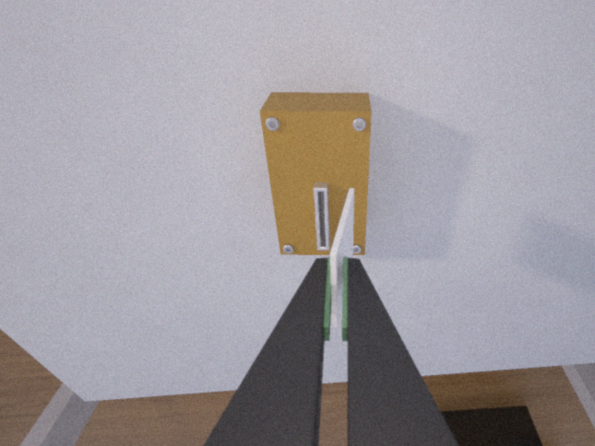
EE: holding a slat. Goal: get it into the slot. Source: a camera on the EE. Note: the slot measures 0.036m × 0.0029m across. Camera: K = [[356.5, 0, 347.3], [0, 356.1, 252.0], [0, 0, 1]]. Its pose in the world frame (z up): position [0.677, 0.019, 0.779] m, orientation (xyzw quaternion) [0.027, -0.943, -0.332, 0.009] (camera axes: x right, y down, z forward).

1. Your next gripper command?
Tilt the slat's tail end 8 degrees to the right and 2 degrees further from the camera, pivoting on its leading end. Move the slat 14.8 mm to the left and 14.4 mm further from the camera. Then guide it straight in.
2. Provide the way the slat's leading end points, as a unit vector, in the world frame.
[-0.14, 0.04, -0.99]
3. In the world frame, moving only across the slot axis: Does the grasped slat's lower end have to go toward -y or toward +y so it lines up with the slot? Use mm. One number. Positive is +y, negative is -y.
14.4
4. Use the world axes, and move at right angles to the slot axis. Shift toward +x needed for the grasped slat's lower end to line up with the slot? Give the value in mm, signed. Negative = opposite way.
14.9
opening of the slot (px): [322, 221]
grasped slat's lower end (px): [351, 222]
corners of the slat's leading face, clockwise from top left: [349, 188], [354, 188], [352, 252], [348, 252]
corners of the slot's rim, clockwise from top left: [317, 192], [323, 192], [325, 247], [320, 247]
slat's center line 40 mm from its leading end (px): [338, 276]
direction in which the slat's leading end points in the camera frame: [0.13, -0.58, 0.80]
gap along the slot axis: 20.7 mm
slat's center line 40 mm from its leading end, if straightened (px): [352, 280]
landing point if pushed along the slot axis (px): [351, 199]
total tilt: 8 degrees
